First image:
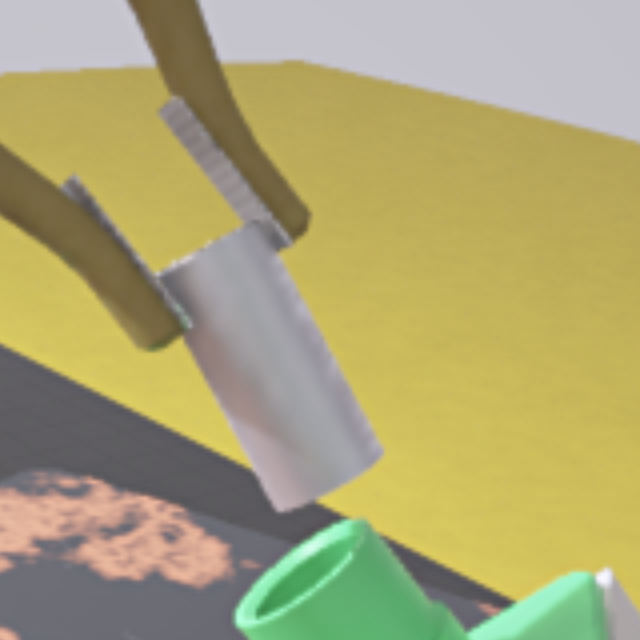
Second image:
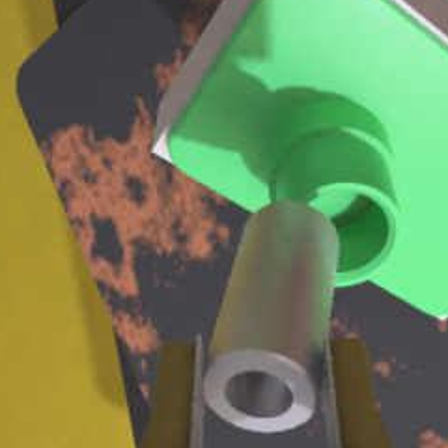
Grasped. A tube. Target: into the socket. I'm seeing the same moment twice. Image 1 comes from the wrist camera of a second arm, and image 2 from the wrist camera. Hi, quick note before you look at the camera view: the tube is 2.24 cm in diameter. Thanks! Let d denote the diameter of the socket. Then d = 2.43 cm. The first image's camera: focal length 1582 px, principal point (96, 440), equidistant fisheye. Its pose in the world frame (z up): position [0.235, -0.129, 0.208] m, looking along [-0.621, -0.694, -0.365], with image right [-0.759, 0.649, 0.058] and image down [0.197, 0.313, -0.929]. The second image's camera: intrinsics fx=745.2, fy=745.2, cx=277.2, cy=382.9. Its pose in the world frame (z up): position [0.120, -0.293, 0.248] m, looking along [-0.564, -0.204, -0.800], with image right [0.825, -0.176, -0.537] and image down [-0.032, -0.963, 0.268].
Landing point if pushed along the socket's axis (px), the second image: (288, 215)
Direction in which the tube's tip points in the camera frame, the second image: [0.14, -0.72, 0.68]
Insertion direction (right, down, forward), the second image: [-0.03, -0.72, 0.69]
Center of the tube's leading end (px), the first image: (330, 480)
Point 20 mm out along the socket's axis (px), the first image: (236, 488)
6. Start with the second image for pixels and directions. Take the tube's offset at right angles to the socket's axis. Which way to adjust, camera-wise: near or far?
Far.
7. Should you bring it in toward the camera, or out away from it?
Out away from it
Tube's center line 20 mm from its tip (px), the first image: (278, 383)
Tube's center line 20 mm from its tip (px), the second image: (278, 299)
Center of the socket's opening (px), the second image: (340, 237)
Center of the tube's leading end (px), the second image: (290, 243)
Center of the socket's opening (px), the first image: (302, 571)
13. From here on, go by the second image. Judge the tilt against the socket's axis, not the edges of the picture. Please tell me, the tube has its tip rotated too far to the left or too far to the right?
Too far to the right.
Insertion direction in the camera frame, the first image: [0.62, 0.78, 0.12]
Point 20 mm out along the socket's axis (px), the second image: (348, 289)
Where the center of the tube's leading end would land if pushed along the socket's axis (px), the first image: (365, 527)
